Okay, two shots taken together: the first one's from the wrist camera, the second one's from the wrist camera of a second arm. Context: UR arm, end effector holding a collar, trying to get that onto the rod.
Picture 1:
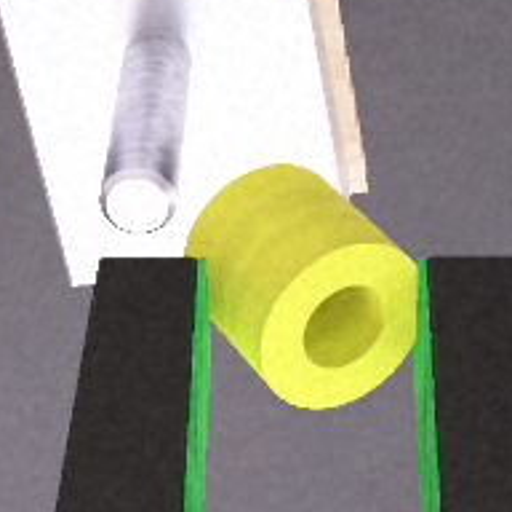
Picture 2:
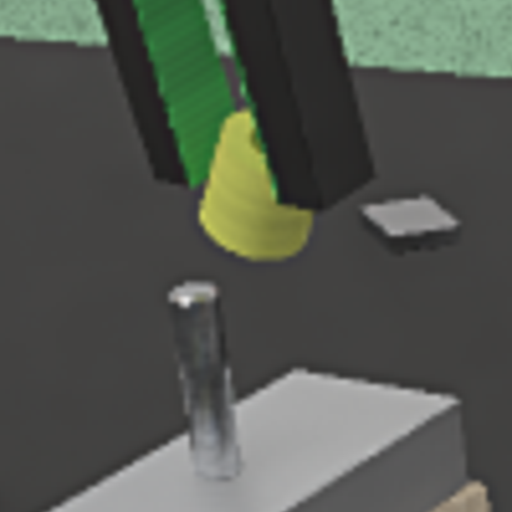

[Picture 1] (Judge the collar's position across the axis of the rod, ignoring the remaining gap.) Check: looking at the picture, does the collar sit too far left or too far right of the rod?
Too far right

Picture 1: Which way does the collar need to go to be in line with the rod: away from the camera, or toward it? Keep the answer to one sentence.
It needs to go away from the camera.

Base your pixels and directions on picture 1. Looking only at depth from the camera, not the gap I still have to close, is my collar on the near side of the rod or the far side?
It's on the near side.

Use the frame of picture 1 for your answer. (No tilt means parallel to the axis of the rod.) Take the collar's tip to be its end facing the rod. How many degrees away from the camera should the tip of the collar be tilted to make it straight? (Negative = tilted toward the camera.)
-4°

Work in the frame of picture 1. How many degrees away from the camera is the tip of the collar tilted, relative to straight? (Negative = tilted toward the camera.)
4°

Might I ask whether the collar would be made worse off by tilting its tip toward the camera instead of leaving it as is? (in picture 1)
No

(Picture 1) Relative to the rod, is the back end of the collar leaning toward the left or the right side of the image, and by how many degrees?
Toward the right side, 29 degrees

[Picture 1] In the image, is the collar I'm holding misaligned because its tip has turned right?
No
